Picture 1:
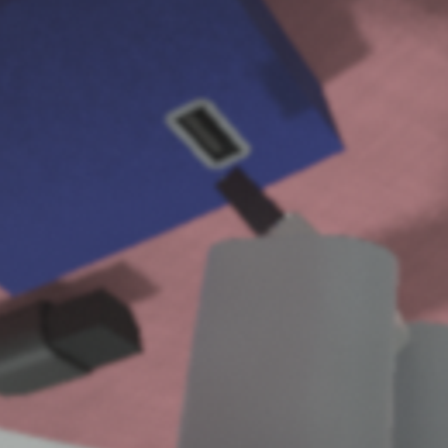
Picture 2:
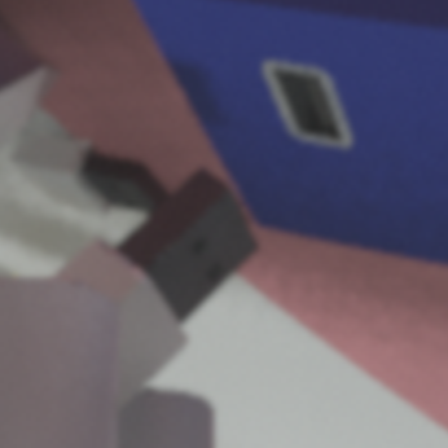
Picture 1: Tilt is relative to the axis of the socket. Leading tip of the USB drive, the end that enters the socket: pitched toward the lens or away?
Away
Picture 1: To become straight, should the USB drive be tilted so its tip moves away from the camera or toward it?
It should be tilted so its tip moves toward the camera.
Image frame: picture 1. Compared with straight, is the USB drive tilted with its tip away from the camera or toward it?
It's tilted with its tip away from the camera.
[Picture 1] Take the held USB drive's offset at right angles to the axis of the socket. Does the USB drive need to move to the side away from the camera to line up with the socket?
Yes
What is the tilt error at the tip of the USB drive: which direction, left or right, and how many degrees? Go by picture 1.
Left, 21°
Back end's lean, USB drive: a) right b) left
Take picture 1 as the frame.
a
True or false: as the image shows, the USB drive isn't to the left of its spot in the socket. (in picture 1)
True
